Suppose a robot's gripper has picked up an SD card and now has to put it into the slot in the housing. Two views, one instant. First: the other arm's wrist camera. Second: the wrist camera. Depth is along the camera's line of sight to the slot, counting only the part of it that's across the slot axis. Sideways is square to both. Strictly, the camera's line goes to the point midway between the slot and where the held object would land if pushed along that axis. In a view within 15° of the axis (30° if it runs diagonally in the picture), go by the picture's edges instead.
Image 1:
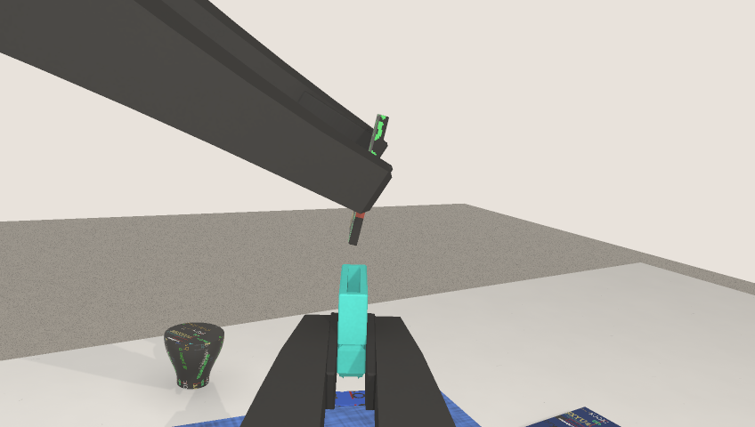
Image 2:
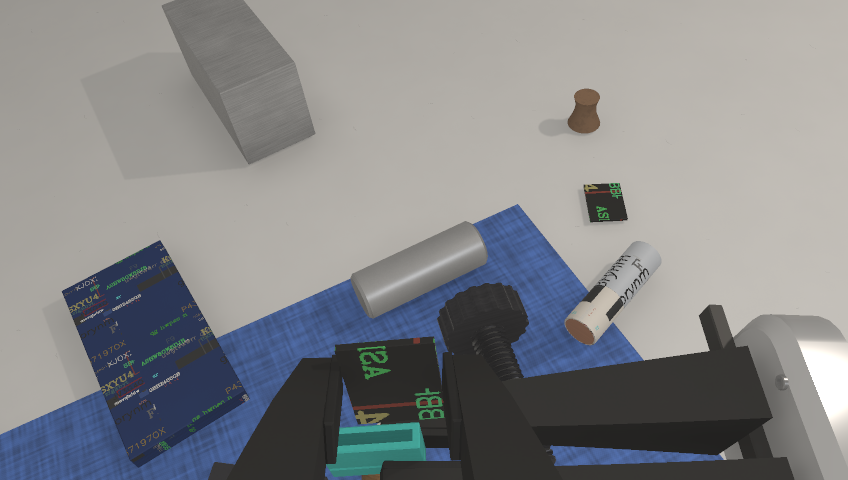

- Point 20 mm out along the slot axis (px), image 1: [355, 209]
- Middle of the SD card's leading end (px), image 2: [401, 418]
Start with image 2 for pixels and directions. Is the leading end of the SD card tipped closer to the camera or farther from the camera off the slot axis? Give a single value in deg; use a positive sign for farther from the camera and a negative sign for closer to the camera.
-12
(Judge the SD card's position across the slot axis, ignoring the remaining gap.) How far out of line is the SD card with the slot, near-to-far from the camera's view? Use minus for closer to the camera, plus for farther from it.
-4.4 mm
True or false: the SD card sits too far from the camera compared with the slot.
False
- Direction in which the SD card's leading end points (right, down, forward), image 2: [0.11, 0.73, 0.67]
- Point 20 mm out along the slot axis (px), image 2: [357, 412]
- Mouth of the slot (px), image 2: [368, 437]
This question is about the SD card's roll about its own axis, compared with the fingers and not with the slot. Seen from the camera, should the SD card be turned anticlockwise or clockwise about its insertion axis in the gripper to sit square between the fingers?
Anticlockwise
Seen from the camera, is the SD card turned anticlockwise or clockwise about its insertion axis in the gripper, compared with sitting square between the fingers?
Clockwise
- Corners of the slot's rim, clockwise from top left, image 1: [348, 265], [359, 266], [360, 292], [346, 292]
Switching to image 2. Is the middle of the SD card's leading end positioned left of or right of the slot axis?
Right
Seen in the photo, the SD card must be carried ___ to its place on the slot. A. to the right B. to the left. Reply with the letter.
B
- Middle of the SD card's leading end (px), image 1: [352, 234]
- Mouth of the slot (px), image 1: [353, 278]
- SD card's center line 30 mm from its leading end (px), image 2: [385, 348]
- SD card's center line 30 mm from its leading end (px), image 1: [380, 122]
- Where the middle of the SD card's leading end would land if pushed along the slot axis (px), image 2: [408, 437]
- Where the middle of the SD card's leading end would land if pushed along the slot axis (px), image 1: [351, 290]
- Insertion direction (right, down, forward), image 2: [0.09, 0.58, 0.81]
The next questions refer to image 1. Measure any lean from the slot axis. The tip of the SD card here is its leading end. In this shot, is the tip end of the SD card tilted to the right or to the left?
It's tilted to the left.
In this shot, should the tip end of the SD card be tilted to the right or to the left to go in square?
It should be tilted to the right.
